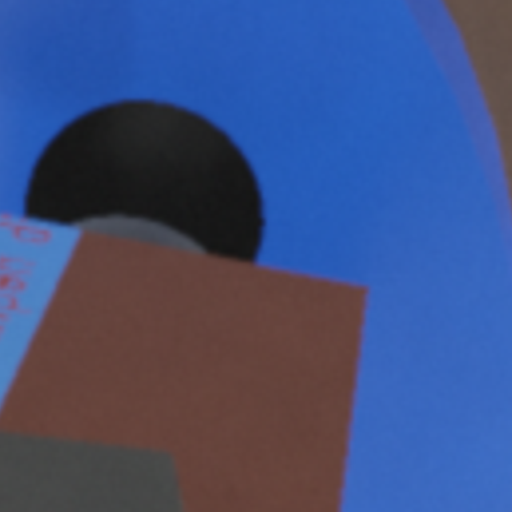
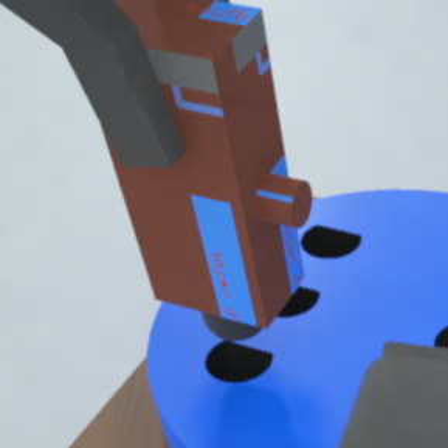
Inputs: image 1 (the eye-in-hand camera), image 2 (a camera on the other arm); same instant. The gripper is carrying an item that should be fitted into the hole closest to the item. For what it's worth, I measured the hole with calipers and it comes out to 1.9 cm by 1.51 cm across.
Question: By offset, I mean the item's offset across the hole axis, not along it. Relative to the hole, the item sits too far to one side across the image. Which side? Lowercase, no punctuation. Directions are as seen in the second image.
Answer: right
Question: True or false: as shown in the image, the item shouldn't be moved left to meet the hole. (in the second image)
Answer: False
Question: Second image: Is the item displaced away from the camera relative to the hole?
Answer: Yes
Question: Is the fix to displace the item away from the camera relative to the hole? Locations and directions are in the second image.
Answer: No
